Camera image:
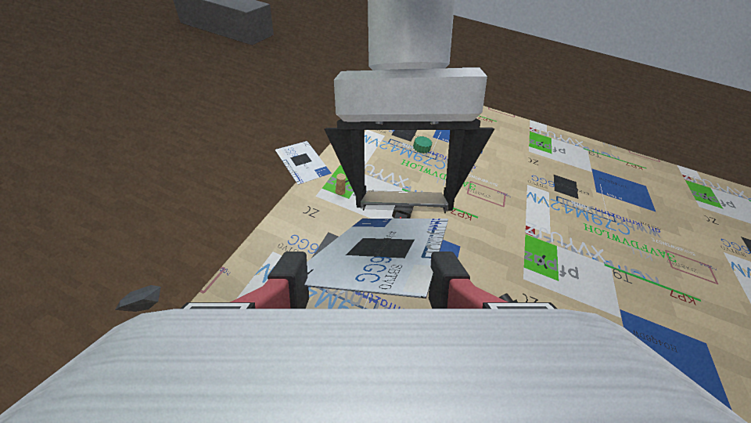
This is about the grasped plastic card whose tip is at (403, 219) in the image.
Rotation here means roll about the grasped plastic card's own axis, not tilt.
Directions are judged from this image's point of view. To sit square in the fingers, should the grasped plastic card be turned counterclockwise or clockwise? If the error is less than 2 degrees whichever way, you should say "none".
Clockwise
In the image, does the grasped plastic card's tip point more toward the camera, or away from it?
Away
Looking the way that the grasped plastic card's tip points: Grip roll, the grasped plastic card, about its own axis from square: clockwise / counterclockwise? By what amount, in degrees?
Counterclockwise, 6 degrees
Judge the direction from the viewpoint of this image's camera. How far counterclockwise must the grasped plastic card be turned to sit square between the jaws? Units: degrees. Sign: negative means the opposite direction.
-6
